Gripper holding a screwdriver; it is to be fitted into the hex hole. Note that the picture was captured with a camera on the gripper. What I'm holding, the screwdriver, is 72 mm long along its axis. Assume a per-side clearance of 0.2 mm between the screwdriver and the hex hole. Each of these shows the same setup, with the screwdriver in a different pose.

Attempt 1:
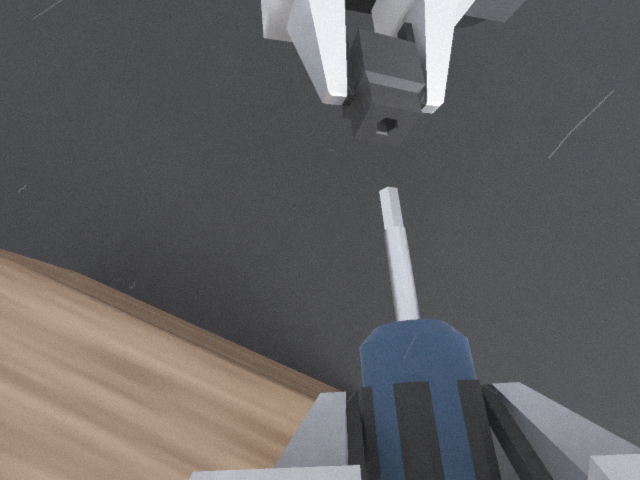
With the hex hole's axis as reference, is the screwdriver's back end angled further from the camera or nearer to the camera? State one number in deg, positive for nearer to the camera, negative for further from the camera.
0

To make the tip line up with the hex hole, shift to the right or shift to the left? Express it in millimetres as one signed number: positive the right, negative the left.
1.8
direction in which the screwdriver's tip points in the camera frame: [-0.05, -0.90, 0.44]
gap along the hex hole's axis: 15.2 mm

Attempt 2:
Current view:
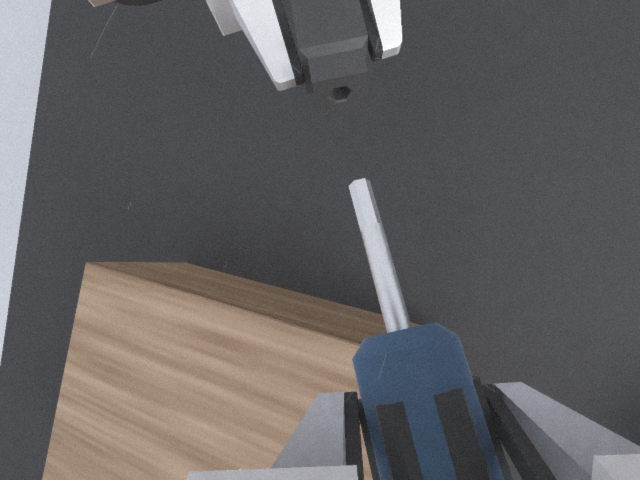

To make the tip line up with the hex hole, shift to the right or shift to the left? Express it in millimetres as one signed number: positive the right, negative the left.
0.1
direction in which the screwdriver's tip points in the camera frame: [-0.21, -0.93, 0.30]
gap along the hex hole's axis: 22.8 mm

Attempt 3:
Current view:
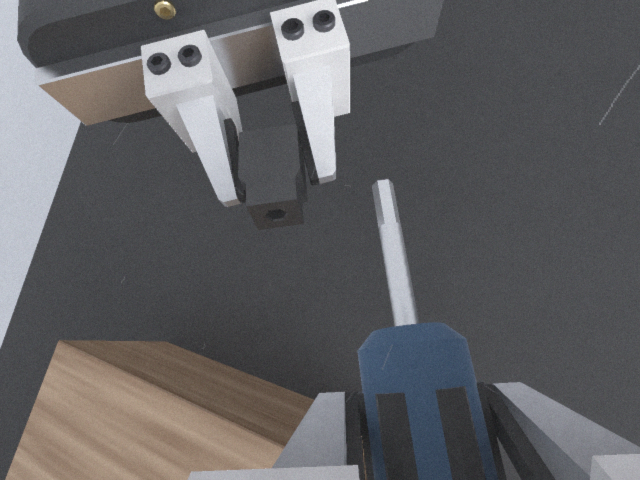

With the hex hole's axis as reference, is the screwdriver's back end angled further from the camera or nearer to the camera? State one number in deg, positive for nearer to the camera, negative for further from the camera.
-8

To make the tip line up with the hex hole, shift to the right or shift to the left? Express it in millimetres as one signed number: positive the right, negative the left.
-24.8
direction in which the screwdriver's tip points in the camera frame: [-0.09, -0.93, 0.35]
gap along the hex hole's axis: 2.9 mm

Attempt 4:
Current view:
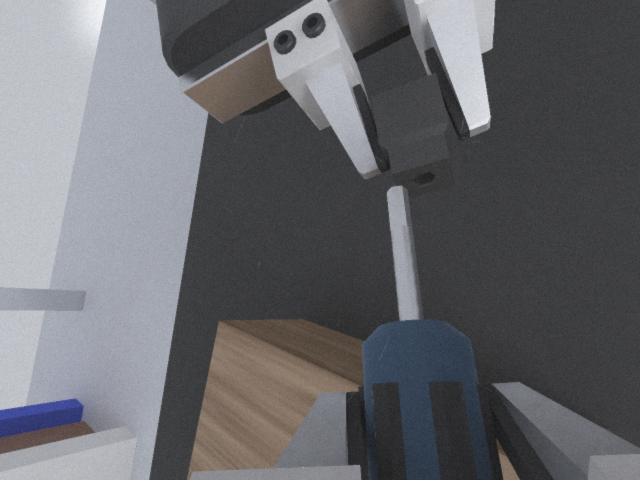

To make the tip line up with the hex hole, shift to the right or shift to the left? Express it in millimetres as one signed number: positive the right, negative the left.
6.2
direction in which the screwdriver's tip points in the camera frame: [0.00, -0.90, 0.43]
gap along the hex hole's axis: 2.0 mm

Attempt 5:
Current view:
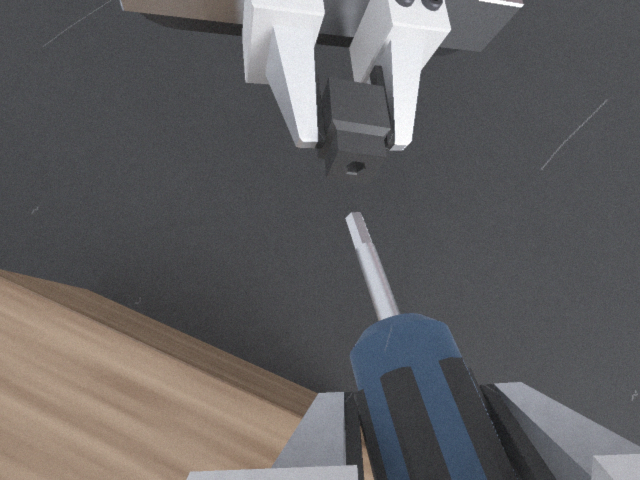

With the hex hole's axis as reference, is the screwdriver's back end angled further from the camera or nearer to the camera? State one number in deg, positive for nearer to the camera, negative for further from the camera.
12

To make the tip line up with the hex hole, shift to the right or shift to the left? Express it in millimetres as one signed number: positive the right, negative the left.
1.5
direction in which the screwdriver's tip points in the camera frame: [-0.20, -0.76, 0.62]
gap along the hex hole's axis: 11.8 mm

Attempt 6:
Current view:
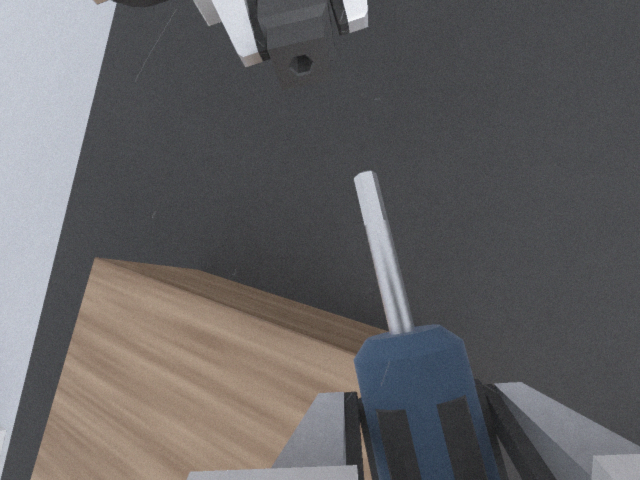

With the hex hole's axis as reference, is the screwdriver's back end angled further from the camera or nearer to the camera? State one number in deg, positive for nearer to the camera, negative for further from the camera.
-12

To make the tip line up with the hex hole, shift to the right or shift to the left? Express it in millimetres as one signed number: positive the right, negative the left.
-10.3
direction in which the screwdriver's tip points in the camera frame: [-0.20, -0.96, 0.20]
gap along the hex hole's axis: 28.3 mm

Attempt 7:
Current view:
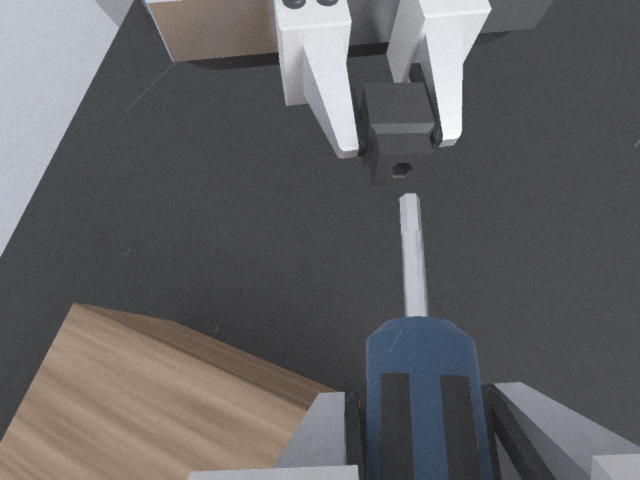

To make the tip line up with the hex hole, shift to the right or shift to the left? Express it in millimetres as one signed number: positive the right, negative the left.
-0.6
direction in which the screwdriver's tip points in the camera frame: [0.07, -0.86, 0.50]
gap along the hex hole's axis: 7.1 mm

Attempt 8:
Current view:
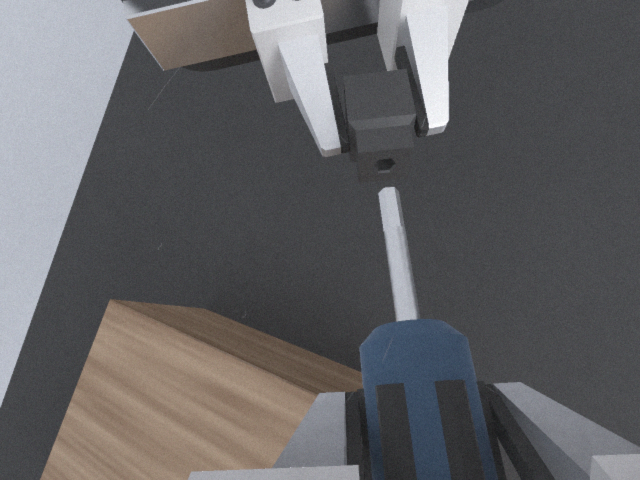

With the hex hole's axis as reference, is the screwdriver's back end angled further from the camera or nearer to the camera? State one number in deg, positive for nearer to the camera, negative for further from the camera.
0

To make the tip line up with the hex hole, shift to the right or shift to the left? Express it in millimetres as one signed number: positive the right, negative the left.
0.0
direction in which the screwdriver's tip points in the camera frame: [-0.05, -0.90, 0.44]
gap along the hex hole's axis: 6.9 mm
